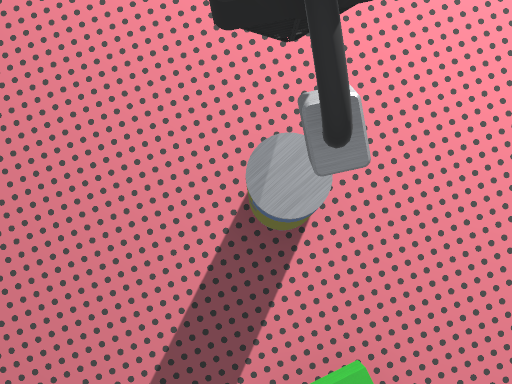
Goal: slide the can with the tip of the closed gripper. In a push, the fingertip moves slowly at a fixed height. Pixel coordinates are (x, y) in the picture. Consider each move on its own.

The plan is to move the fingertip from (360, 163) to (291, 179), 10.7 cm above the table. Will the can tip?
Yes

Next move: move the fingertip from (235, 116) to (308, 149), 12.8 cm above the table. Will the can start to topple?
Yes.
